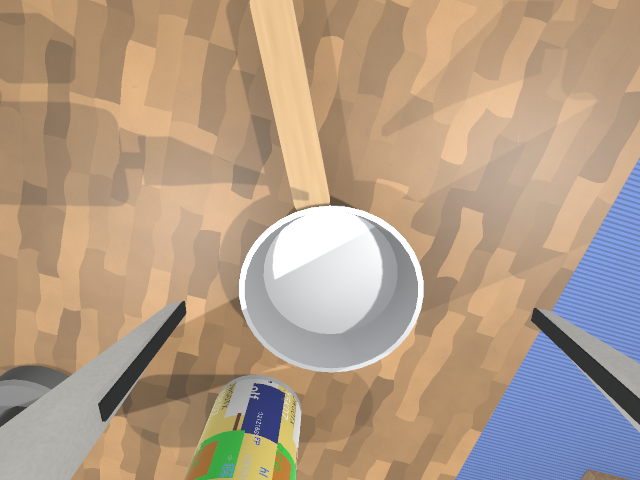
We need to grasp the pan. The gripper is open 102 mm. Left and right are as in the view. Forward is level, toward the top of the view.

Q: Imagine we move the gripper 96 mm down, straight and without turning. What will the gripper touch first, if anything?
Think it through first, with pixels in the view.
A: Path of the gripper's tip: [357, 310] to [343, 223]
Height above the table: 146 mm to 50 mm
Nothing is in the way.
Answer: Nothing

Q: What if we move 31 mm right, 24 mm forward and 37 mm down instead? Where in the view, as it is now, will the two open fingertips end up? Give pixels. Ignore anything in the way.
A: [299, 201] and [573, 205]

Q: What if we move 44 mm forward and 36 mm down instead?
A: [209, 145] and [499, 149]

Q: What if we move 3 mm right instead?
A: [197, 307] and [544, 314]

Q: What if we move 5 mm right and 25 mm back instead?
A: [210, 375] and [533, 383]

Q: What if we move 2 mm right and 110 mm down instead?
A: [260, 215] and [432, 218]

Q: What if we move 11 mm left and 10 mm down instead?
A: [165, 291] and [481, 297]

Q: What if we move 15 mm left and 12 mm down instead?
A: [156, 288] and [466, 294]

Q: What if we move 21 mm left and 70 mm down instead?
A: [198, 235] and [407, 238]
